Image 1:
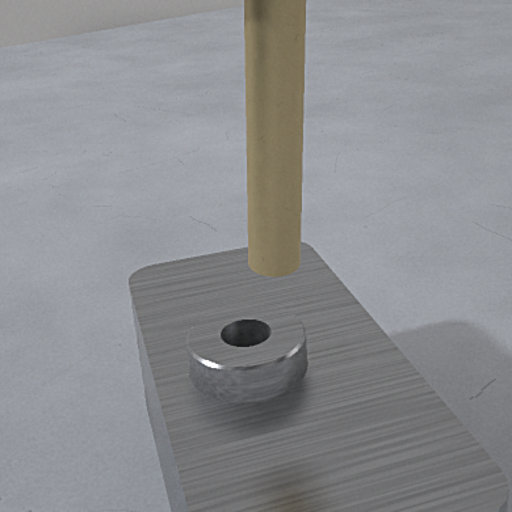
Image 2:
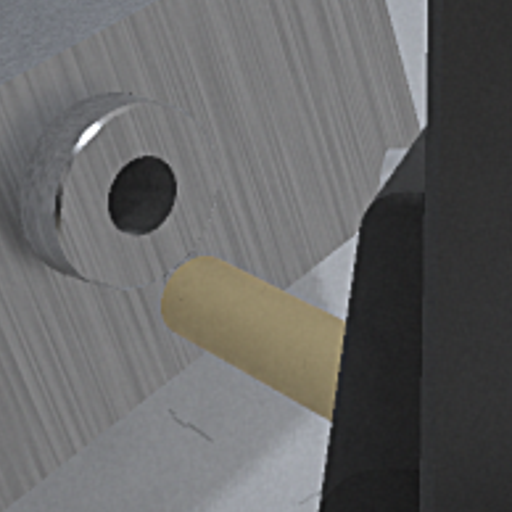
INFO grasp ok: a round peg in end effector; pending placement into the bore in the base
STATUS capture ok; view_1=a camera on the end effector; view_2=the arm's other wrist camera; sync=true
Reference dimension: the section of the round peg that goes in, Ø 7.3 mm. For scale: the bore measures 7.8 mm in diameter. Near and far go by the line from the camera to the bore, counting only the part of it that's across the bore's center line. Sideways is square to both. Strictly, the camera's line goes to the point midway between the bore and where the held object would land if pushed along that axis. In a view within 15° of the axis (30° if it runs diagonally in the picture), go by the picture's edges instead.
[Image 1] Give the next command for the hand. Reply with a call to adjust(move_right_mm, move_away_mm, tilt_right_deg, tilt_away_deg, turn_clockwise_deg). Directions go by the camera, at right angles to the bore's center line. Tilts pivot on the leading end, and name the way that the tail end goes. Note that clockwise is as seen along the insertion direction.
adjust(-4.9, 5.6, -3, 6, 0)
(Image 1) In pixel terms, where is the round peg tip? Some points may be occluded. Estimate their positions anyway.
(274, 262)
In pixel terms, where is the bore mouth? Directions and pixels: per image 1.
(245, 332)
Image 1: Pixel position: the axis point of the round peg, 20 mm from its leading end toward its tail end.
(274, 129)
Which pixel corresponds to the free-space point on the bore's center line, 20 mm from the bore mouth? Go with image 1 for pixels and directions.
(235, 213)
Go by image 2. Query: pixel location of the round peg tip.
(198, 295)
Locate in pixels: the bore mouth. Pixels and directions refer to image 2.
(143, 195)
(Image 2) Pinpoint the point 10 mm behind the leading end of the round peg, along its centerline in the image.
(264, 331)
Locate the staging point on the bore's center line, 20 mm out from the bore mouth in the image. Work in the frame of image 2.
(283, 234)
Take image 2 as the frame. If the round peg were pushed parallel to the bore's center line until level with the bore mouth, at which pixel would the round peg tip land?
(98, 263)
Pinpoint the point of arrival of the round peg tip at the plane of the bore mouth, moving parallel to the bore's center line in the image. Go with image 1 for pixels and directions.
(280, 350)
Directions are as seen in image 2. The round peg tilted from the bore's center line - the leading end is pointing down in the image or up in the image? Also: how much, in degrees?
6 deg up
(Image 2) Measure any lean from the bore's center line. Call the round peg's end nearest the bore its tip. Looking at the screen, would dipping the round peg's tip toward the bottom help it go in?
Yes
